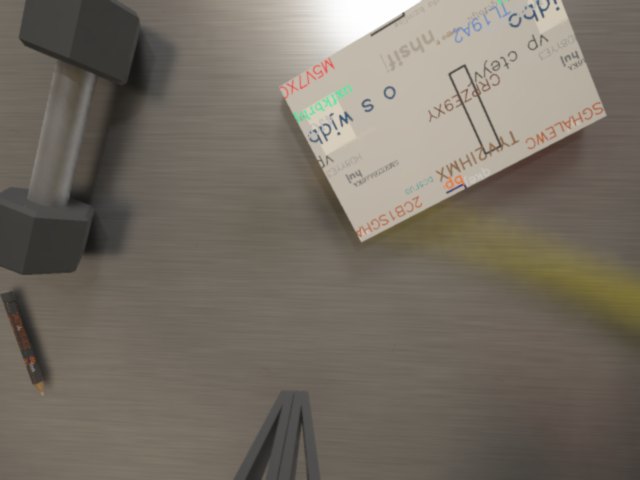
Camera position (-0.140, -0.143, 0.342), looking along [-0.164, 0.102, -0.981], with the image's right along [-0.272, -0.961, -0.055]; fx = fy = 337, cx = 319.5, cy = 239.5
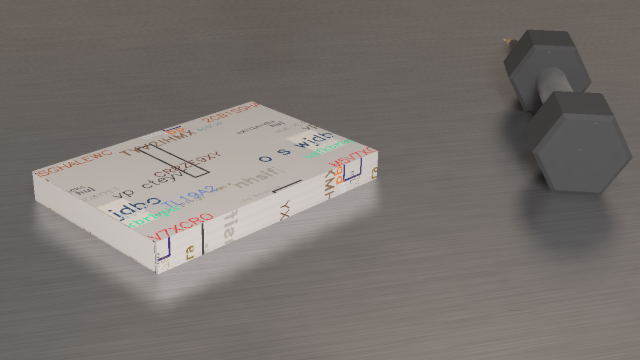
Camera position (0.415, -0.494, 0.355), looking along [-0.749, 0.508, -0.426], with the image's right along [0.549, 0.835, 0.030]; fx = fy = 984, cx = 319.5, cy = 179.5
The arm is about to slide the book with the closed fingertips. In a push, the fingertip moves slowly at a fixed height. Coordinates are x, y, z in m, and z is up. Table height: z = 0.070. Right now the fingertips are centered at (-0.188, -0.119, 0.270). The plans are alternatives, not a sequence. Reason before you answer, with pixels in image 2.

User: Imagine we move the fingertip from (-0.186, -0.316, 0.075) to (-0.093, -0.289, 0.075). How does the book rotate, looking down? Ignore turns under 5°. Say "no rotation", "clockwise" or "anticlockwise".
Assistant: Center of mass: (211, 174)
Path: (36, 169) to (130, 214)
Looking along the push, its line passes 0.067 m right of the center of mass.
Pushing on the right turns it counterclockwise.
Answer: anticlockwise

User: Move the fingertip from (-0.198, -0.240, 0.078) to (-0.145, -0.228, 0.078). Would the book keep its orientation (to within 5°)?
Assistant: Center of mass: (211, 174)
Path: (134, 137) to (183, 160)
Looking along the push, its line passes 0.004 m left of the center of mass.
That leaves almost no lever to turn it.
Answer: Yes.

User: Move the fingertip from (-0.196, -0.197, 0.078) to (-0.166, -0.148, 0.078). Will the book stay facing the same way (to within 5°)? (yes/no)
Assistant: Center of mass: (211, 174)
Path: (189, 126) to (268, 127)
Looking along the push, its line passes 0.088 m left of the center of mass.
Pushing on the left turns it clockwise.
Answer: no

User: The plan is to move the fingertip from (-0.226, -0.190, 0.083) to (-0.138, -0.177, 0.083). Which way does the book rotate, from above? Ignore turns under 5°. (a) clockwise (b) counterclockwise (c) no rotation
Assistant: Center of mass: (211, 174)
Path: (180, 107) to (251, 143)
Looking along the push, its line passes 0.050 m left of the center of mass.
Pushing on the left turns it clockwise.
Answer: a
